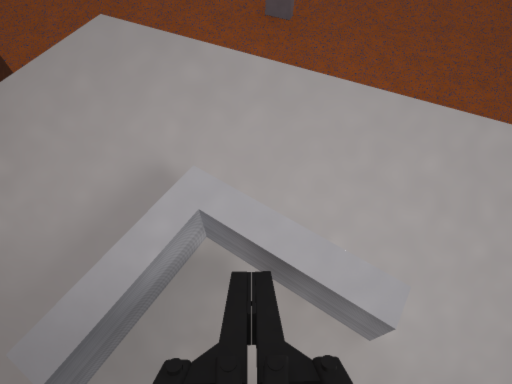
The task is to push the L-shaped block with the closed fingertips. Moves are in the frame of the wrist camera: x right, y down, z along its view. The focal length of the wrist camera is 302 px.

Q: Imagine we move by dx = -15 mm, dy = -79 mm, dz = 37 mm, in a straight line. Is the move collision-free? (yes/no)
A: no
